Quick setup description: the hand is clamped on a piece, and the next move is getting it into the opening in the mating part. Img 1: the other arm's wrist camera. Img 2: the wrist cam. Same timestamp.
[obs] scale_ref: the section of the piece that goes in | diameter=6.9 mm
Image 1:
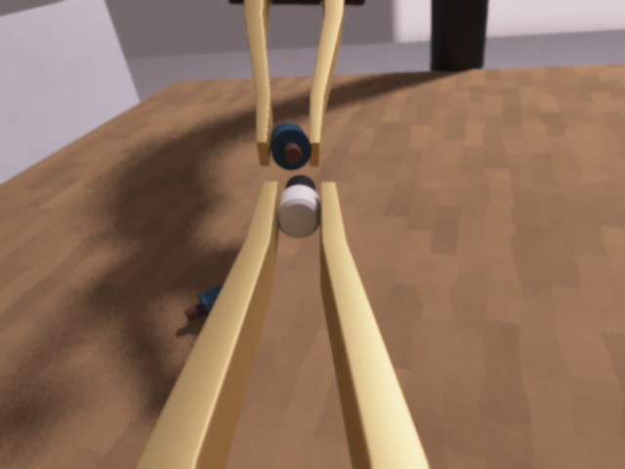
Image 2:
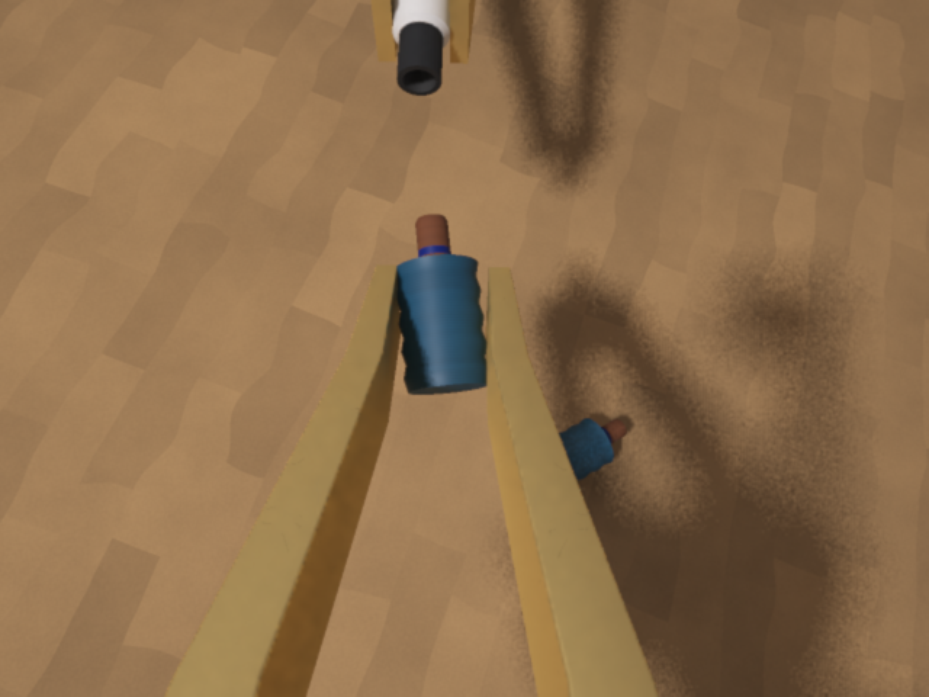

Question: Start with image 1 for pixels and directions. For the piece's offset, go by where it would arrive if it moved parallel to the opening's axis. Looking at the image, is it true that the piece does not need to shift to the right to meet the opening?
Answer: No
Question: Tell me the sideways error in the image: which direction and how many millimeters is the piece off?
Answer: Left, 3.9 mm
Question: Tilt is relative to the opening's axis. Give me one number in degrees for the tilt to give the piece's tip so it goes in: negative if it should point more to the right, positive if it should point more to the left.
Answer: +6°
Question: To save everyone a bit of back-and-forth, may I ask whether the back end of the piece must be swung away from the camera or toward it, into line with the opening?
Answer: Toward
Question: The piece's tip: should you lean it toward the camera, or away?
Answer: away
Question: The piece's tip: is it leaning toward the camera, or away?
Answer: toward
